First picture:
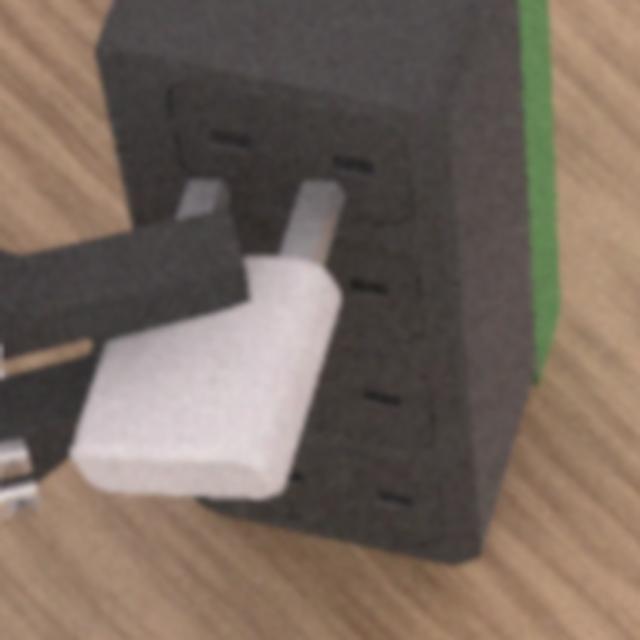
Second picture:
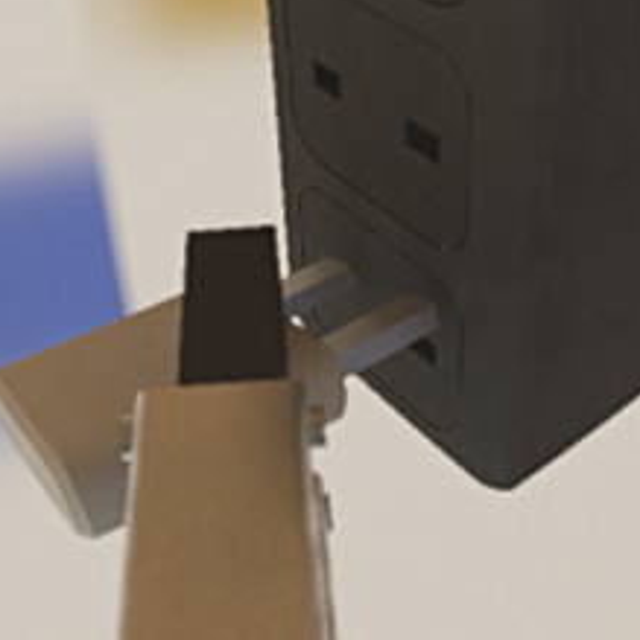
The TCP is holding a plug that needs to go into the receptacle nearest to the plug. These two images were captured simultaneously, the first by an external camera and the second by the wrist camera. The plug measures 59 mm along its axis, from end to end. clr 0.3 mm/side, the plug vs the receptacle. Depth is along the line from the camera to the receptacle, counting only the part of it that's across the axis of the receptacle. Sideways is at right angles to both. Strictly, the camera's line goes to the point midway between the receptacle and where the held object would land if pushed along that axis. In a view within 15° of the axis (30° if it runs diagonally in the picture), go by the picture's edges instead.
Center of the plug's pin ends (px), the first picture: (267, 185)
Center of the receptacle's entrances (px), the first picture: (291, 154)
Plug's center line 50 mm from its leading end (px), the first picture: (189, 430)
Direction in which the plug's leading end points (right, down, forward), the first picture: [0.22, -0.89, 0.41]
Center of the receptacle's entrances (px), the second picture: (375, 309)
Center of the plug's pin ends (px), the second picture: (383, 288)
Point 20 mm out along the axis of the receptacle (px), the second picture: (271, 362)
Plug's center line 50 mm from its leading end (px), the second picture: (88, 428)
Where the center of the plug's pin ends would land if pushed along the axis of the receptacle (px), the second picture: (392, 283)
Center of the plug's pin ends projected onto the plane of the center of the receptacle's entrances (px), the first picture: (270, 177)
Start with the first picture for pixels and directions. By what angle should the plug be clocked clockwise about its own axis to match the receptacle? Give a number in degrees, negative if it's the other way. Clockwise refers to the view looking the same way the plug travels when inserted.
17.7
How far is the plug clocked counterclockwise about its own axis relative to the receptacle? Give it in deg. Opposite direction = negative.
17.7
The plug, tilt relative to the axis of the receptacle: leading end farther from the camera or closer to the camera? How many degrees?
Farther, 1.0°
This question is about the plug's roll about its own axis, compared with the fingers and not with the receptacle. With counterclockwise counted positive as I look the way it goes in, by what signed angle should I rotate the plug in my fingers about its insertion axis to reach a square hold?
-17.7°
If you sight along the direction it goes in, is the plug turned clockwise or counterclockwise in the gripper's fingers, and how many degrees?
Counterclockwise, 17.7 degrees
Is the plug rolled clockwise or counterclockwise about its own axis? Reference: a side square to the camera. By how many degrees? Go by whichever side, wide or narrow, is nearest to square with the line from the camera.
Counterclockwise, 32.1°
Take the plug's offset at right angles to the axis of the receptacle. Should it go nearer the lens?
Yes
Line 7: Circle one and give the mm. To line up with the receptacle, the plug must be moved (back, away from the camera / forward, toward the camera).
Forward, toward the camera, 10 mm
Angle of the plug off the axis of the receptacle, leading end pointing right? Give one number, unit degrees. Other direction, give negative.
-0.8
